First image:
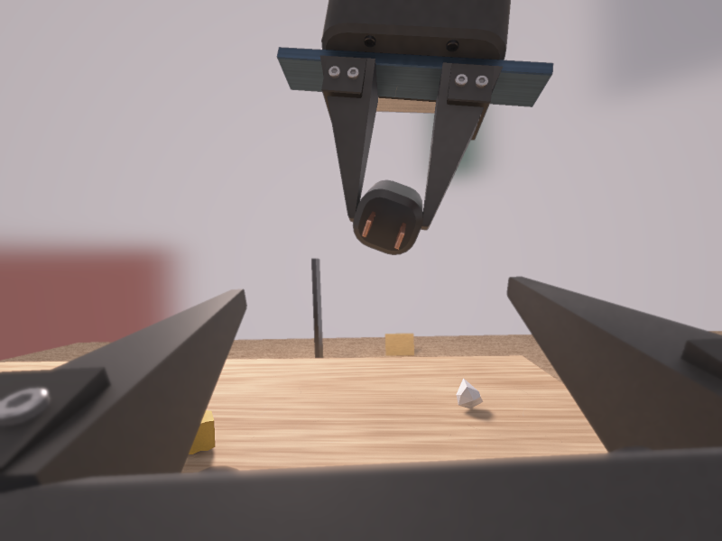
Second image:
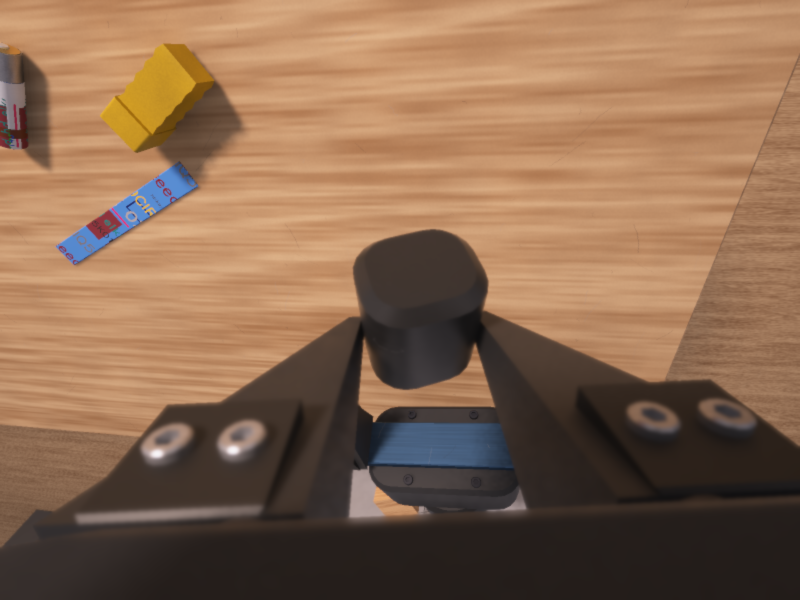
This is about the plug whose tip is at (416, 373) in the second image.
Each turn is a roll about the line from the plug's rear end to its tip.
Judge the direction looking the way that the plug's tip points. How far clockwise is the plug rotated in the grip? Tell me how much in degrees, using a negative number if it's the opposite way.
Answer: -14
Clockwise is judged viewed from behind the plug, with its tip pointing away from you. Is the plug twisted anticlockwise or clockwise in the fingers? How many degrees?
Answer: 14 deg anticlockwise
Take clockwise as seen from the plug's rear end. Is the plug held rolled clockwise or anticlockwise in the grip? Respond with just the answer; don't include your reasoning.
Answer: Anticlockwise
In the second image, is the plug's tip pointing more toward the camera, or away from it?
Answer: Away
